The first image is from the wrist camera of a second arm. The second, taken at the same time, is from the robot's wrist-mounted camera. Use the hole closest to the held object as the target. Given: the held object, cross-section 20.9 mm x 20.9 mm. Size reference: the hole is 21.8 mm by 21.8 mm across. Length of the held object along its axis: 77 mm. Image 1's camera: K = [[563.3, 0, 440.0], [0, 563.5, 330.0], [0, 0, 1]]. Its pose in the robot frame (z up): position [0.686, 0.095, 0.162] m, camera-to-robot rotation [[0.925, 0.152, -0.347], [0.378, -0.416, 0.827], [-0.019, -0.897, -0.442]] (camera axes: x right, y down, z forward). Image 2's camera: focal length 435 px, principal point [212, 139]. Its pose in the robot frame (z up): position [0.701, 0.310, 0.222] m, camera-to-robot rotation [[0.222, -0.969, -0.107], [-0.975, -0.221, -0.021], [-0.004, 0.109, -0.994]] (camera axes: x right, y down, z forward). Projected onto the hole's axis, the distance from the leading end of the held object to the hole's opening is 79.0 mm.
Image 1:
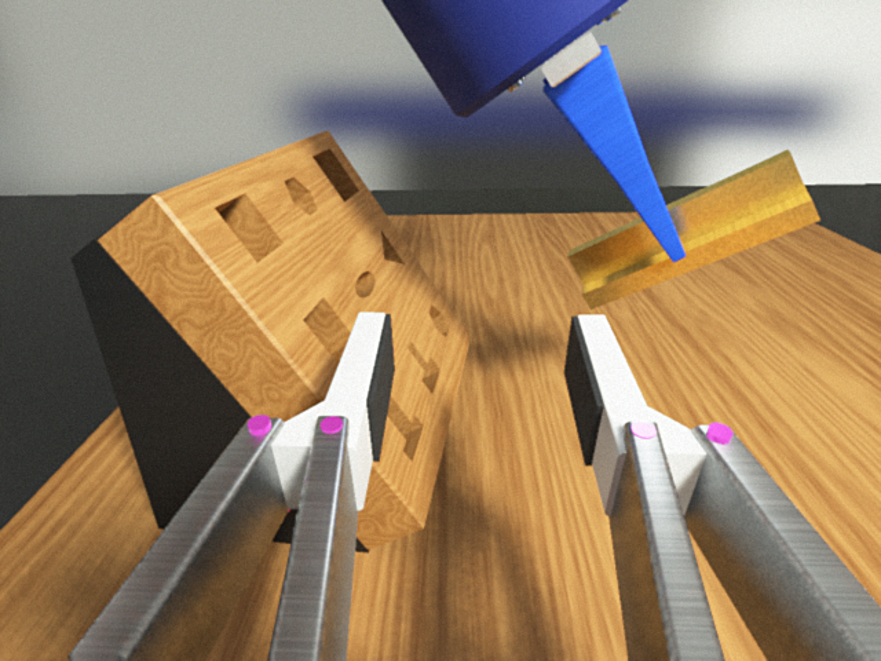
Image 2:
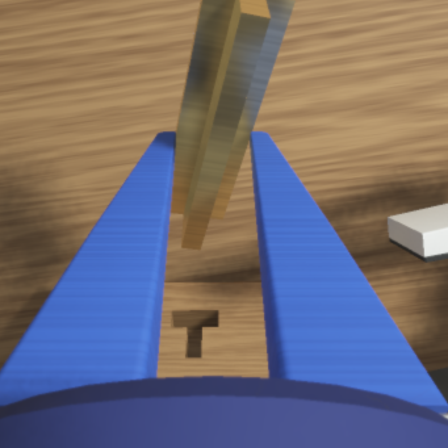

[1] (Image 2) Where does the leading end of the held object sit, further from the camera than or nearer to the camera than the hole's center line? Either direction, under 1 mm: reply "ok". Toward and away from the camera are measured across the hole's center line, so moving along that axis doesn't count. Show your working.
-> Image 2: leading end at [191, 222], hole at [194, 333]
Image 1: leading end at [581, 275], hole at [423, 363]
Let g be the gap along the axis, d the offset away from image 2's camera, and s the offset to the right in image 2
s ≈ 1.7 mm
In image 2 it looks 33.1 mm out along the axis: 0.46 g + 0.89 d - 0.01 s = 33.1
In image 1 it looks 70.7 mm out along the axis: 0.91 g + 0.18 d - 0.37 s = 70.7
Solving: g = 79.1 mm, d = -3.7 mm
So: nearer
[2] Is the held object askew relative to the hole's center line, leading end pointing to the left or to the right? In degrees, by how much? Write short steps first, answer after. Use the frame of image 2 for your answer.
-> Leading end at [191, 222]
50 mm back along its center line: [225, 98]
If it were straight, that would be at [184, 95]
The difference has a component of 40.0 px to the right
At about 3.87 px/mm, that's 40.0 / 3.87 = 10.3 mm
Its tail end leans asin(10.3 / 50) = 12° that way, so its leading end points to the left
So: 12 deg left
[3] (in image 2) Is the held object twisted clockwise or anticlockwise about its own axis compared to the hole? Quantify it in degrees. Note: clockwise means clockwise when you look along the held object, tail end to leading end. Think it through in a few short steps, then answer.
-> Across its leading end, its midline runs from [160, 218] to [223, 227]
Matched to the hole, that would run from [160, 218] to [223, 227]
So it's rolled about 0°
So: 0 deg
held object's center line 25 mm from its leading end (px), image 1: [642, 249]
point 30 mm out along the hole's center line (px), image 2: [191, 296]
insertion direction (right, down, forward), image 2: [0.01, 0.78, 0.63]
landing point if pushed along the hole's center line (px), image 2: [198, 340]
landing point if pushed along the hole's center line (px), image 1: [418, 360]
